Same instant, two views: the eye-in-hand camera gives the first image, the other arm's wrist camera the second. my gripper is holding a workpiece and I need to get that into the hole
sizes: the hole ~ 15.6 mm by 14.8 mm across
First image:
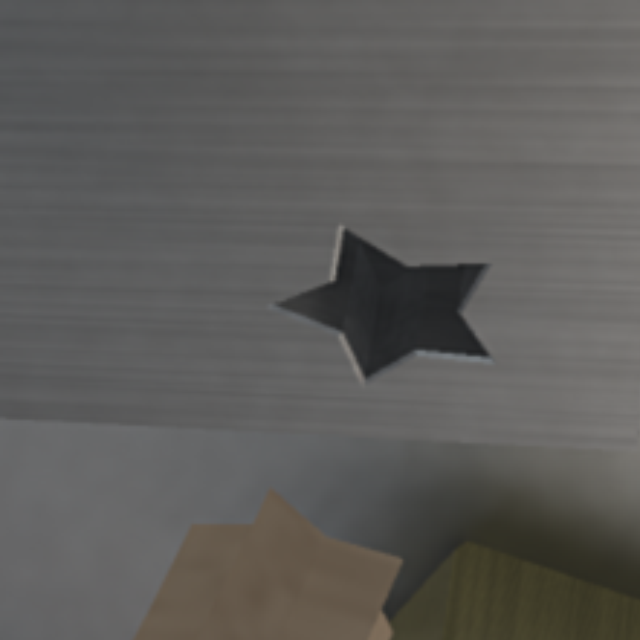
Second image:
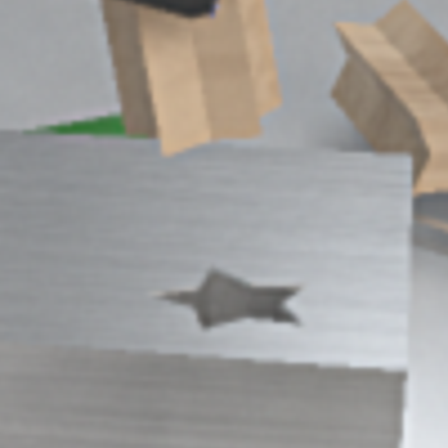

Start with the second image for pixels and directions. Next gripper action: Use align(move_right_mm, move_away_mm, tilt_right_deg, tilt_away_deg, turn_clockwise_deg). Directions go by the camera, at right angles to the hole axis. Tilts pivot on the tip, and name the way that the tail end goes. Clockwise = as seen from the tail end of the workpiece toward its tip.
align(3.5, 2.9, 13, -1, -9)
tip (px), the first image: (304, 563)
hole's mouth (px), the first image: (390, 311)
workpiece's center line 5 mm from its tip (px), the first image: (275, 626)
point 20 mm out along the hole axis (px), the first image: (347, 558)
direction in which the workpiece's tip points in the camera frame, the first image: [0.38, -0.83, 0.41]
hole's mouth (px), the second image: (234, 299)
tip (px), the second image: (206, 127)
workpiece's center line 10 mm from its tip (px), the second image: (188, 26)
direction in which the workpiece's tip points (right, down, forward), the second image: [0.19, 0.92, 0.33]
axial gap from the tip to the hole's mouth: 19 mm
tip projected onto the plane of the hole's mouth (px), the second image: (197, 309)
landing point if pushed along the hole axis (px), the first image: (346, 338)
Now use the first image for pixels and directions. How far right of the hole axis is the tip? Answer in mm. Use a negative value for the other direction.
-3
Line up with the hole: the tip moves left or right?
right
